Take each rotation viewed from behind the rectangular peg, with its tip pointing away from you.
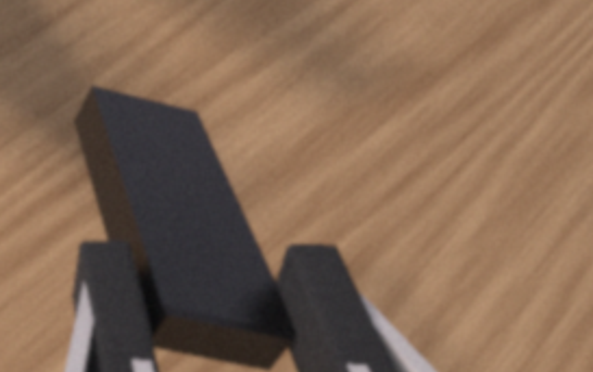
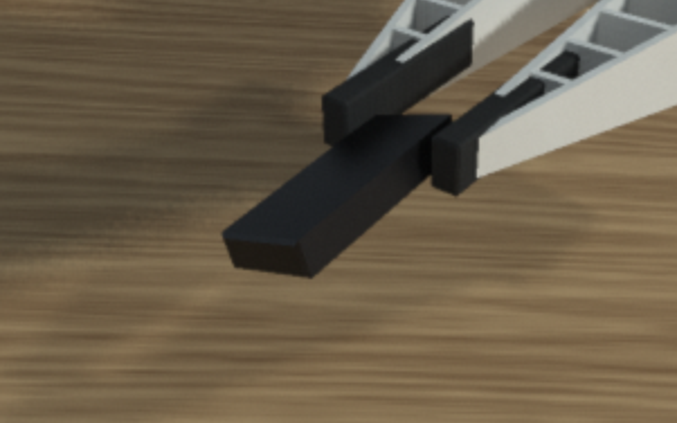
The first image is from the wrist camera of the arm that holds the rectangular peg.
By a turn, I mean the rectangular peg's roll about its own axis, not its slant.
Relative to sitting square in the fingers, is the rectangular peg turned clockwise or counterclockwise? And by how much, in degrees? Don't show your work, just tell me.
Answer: 17 deg clockwise
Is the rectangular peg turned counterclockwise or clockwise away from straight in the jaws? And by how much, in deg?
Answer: 17 deg clockwise
